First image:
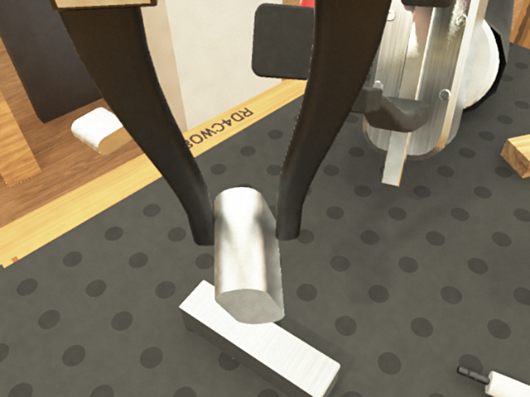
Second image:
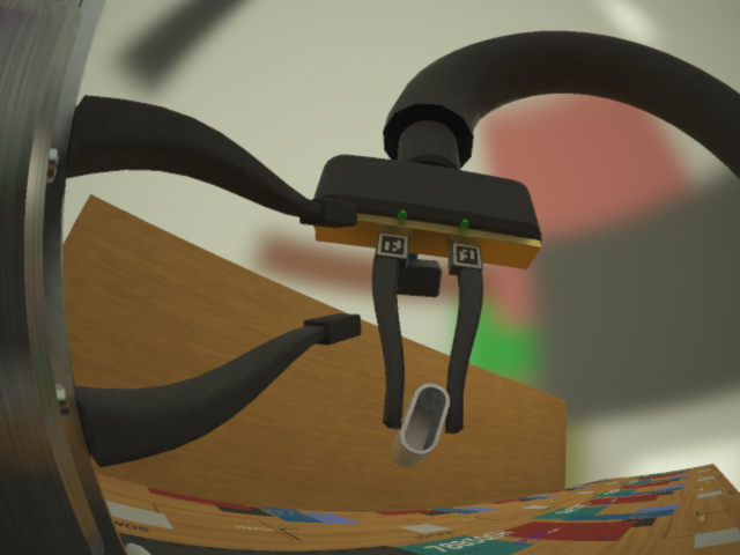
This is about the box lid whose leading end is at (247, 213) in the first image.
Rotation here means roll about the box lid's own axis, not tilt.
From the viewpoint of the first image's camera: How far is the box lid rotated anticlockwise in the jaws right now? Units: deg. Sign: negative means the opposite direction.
15
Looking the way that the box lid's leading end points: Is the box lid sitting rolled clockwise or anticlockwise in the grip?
Anticlockwise
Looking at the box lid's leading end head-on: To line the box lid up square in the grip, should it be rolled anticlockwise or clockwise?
Anticlockwise
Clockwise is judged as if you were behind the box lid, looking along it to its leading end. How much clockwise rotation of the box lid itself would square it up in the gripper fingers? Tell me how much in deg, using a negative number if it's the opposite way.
15
